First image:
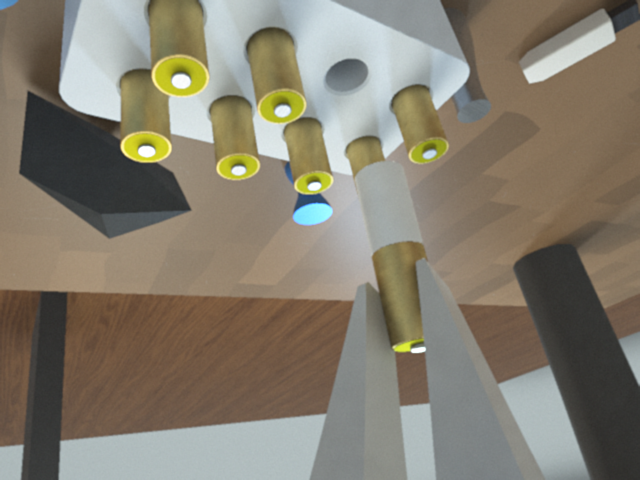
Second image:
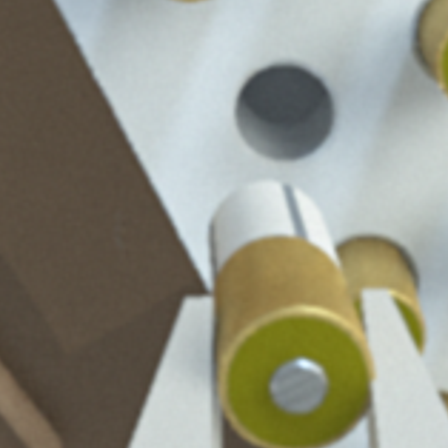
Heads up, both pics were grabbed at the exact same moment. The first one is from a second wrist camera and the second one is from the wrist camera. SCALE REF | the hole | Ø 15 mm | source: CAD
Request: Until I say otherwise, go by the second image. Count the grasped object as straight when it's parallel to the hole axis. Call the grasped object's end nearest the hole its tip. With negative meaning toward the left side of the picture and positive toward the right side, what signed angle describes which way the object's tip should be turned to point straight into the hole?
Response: +3.1°

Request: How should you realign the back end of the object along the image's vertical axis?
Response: Tilt it down

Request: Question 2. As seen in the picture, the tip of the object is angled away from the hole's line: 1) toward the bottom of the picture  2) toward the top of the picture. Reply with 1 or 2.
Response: 1

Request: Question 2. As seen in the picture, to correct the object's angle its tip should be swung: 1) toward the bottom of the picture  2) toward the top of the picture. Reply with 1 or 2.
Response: 2

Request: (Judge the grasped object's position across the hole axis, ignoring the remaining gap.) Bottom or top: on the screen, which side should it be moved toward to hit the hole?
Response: top

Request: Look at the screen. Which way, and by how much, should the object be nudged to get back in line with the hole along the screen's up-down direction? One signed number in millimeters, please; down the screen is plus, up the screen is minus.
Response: -5.3 mm

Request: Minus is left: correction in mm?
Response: 3.2 mm

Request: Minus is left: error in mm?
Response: -3.2 mm
